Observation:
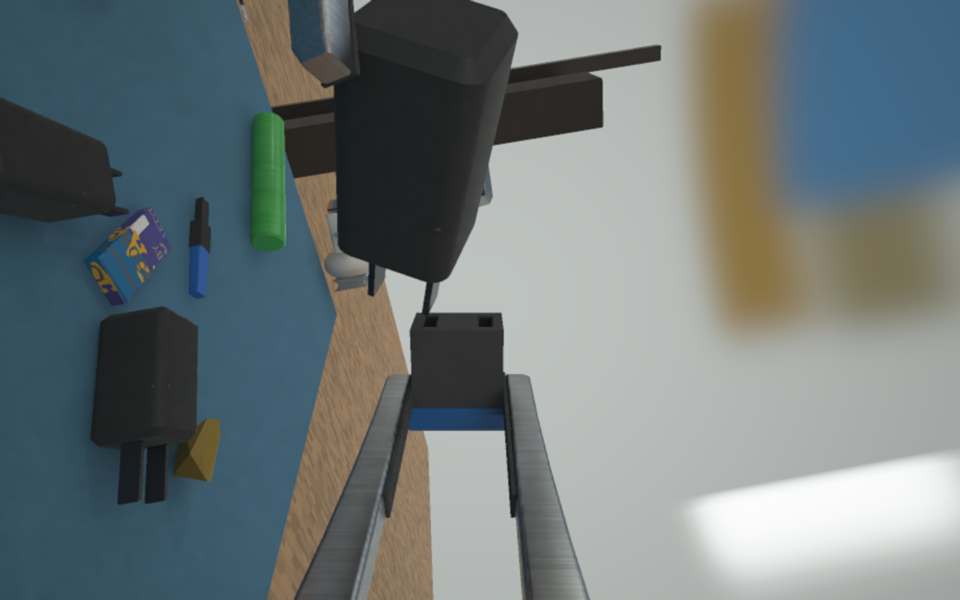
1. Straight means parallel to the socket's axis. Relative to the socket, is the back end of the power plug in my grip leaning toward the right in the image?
Yes
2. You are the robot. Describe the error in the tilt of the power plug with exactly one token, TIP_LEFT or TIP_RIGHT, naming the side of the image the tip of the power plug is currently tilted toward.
TIP_LEFT
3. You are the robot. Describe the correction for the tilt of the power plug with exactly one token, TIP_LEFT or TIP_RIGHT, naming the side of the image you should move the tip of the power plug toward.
TIP_RIGHT
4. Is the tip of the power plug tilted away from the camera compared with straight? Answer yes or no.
yes
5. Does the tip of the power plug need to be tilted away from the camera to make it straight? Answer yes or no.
no
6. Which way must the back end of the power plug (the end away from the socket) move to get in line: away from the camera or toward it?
Away from the camera
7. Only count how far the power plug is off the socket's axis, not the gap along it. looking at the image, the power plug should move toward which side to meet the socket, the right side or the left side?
the right side
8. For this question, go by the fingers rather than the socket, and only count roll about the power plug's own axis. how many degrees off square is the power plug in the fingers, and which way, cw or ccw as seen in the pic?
29.6° ccw
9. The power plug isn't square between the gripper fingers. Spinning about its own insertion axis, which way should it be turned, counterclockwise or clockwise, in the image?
clockwise
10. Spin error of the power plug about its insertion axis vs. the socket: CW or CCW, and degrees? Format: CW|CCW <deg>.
CW 13.3
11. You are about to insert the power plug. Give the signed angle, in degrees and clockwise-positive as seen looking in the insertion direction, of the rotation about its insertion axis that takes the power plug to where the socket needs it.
-13.3°
